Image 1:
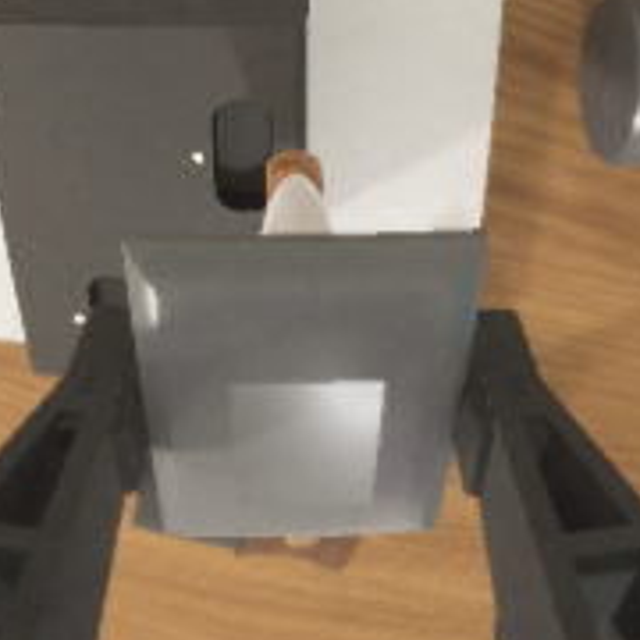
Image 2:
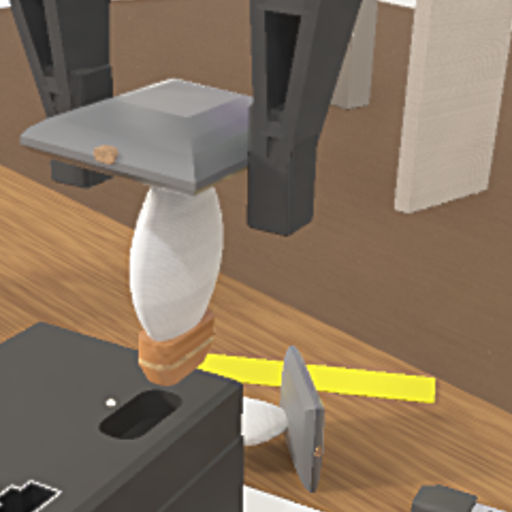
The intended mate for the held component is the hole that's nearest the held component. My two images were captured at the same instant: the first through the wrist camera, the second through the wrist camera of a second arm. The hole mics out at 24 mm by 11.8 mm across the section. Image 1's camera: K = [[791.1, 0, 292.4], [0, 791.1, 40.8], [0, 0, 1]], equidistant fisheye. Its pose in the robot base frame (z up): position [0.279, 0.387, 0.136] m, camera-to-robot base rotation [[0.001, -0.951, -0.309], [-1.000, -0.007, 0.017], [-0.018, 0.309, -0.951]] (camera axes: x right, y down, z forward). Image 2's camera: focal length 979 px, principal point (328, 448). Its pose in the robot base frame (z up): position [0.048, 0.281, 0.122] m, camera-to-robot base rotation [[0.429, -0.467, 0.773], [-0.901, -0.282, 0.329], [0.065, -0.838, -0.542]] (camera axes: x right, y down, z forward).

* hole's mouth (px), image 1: (243, 157)
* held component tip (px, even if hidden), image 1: (293, 194)
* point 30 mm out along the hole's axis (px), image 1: (229, 241)
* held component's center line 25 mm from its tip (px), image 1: (297, 276)
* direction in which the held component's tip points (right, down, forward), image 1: [-0.02, -0.31, 0.95]
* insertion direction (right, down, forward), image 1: [0.02, -0.31, 0.95]
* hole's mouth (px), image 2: (141, 413)
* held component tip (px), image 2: (176, 368)
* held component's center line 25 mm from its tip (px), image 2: (178, 265)
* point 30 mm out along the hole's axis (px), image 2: (136, 296)
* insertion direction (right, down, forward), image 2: [-0.06, 0.84, 0.54]
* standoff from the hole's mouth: 15 mm
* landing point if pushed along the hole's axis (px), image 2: (177, 424)
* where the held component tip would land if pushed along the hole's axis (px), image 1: (295, 156)
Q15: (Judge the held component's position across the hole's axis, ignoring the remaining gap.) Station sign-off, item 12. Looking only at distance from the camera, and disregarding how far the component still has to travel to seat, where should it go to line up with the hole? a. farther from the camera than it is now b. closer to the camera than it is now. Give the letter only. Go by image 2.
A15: a
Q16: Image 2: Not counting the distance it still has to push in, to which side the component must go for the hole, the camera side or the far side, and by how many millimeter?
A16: To the far side, 5 mm.
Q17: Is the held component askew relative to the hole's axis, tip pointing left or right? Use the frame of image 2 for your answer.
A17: left
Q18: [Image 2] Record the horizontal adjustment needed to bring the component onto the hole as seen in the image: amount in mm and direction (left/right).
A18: 8 mm left
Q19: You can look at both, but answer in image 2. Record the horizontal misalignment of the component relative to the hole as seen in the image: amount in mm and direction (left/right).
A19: 8 mm right
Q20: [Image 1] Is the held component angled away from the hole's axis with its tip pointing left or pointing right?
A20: left
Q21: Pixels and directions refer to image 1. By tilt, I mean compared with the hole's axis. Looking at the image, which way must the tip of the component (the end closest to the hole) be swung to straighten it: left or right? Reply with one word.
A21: right
